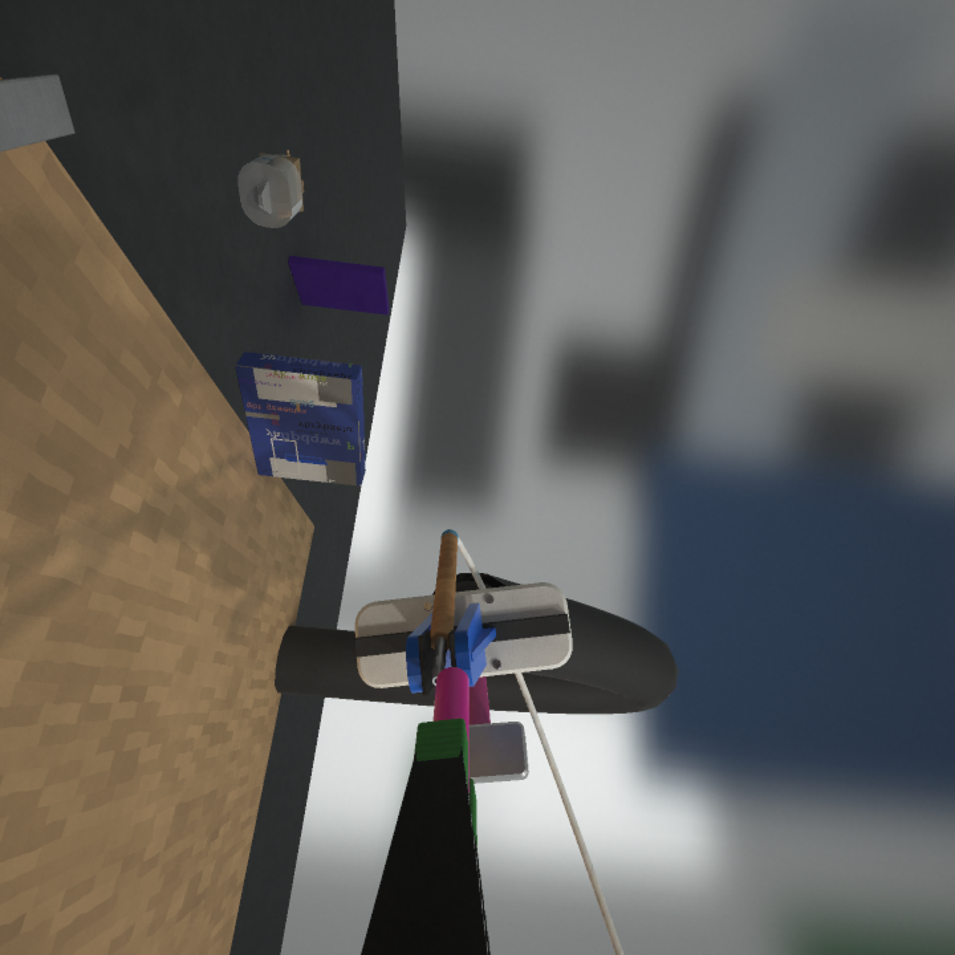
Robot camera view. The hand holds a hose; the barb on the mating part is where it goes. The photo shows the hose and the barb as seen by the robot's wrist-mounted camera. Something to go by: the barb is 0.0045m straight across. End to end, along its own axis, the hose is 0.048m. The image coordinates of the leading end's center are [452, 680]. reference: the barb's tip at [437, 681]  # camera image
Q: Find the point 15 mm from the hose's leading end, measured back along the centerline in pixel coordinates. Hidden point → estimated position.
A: [451, 711]
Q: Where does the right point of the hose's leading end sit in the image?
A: [468, 681]
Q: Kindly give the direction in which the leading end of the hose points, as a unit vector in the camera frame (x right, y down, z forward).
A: [-0.02, -0.27, 0.96]
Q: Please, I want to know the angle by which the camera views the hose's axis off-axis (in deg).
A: 35 degrees
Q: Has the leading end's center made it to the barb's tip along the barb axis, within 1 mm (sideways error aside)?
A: Yes
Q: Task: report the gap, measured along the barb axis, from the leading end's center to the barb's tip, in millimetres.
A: 0 mm
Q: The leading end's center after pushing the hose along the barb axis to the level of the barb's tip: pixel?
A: [452, 680]
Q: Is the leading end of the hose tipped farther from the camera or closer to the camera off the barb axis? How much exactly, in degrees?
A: 0 degrees
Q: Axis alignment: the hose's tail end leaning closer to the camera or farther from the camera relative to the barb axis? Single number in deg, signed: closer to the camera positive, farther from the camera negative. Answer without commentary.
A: 0
